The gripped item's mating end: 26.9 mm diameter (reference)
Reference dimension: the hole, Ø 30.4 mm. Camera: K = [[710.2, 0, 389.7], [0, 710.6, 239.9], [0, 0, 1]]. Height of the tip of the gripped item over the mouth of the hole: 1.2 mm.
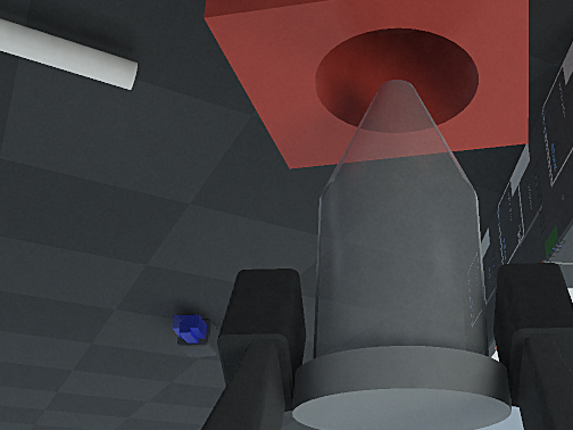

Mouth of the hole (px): (396, 86)
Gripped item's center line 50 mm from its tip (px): (400, 352)
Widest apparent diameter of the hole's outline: 163 px
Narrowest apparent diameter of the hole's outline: 105 px
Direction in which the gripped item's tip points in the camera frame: [-0.01, -0.90, 0.44]
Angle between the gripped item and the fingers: 31 degrees
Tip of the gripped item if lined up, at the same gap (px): (396, 91)
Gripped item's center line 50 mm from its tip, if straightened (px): (402, 352)
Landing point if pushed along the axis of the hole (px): (396, 85)
